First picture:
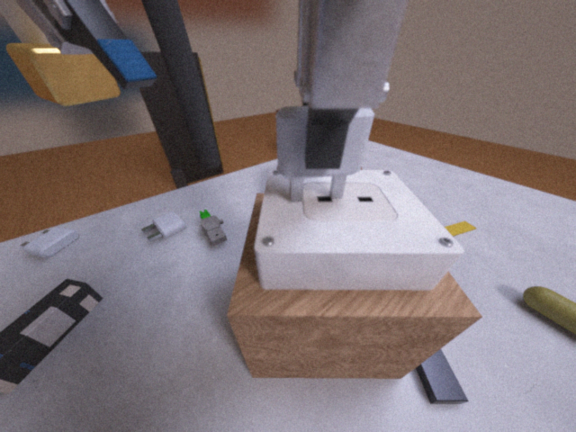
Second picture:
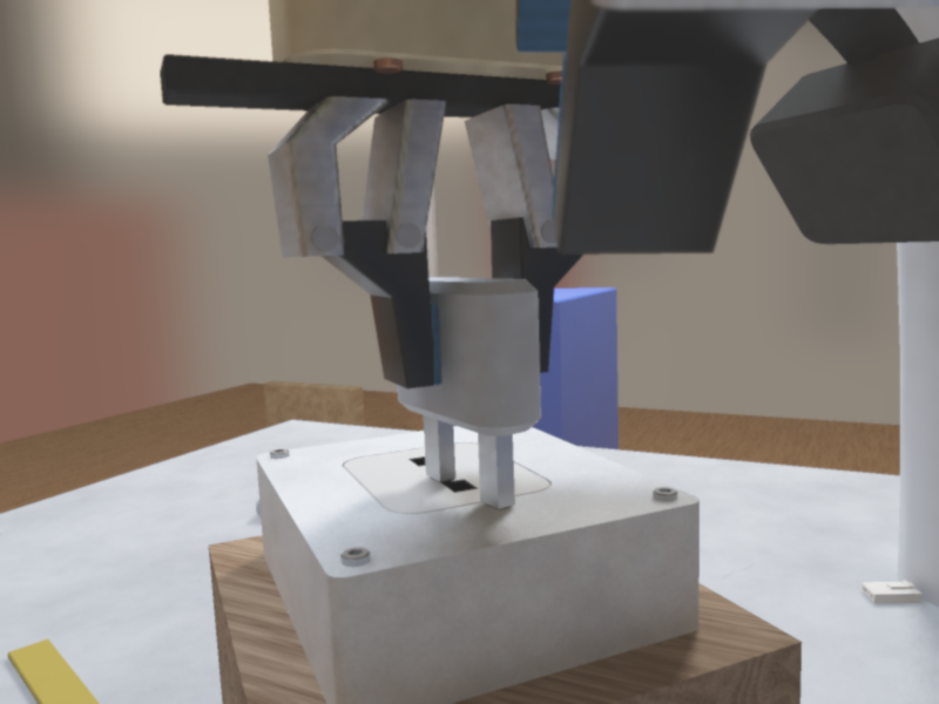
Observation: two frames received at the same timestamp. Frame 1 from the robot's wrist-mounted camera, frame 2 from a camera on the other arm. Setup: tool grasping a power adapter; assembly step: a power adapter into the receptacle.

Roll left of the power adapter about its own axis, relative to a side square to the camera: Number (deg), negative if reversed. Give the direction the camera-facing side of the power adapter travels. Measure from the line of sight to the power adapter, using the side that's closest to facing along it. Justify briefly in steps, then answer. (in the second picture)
Across its tip, its midline runs from (459, 493) to (475, 489)
Square to the camera, that would run from (458, 491) to (477, 490)
So it's rolled about 32° right
So: -32

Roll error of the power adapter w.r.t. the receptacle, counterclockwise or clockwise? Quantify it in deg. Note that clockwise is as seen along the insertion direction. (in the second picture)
9° counterclockwise

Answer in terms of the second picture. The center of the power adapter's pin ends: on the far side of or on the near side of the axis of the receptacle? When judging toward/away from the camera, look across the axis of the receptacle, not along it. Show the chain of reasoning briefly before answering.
The second picture: tip at (467, 491), receptacle at (440, 472)
The first picture: tip at (316, 198), receptacle at (345, 199)
Let g be the gap along the axis, d the offset away from the second picture's camera, and s the offset to the right in the second picture
s ≈ 5.7 mm
In the second picture it looks -4.1 mm out along the axis: 0.96 g + 0.29 d = -4.1
In the first picture it looks -14.8 mm across the axis (right is positive): 1.0 d - 0.05 s = -14.8
Solving: g = 0.1 mm, d = -14.5 mm
So: near side

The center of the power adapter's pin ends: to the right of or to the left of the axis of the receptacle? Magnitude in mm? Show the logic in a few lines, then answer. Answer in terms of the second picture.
Tip at (467, 491), receptacle at (440, 472)
Gap along the axis ≈ 0.2 mm
Pushed straight in, it lands at (467, 491)
Its miss has a component of 26.0 px right
Scale that way ≈ 4.59 px/mm
Offset = 26.0 / 4.59 = 5.7 mm
So: 5.7 mm right

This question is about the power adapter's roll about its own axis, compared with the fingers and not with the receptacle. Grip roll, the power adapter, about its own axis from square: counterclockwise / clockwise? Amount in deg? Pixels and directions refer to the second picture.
8° counterclockwise

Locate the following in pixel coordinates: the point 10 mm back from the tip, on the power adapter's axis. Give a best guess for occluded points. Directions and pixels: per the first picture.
(317, 182)

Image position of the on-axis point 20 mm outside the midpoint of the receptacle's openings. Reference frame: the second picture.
(436, 386)

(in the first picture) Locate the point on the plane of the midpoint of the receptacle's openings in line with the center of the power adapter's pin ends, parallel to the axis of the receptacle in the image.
(316, 199)

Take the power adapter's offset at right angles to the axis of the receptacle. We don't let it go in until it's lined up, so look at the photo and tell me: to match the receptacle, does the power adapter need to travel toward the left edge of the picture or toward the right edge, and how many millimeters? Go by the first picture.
Toward the right edge, 15.2 mm

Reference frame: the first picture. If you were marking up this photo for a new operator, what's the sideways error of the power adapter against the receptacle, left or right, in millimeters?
Left, 15.2 mm
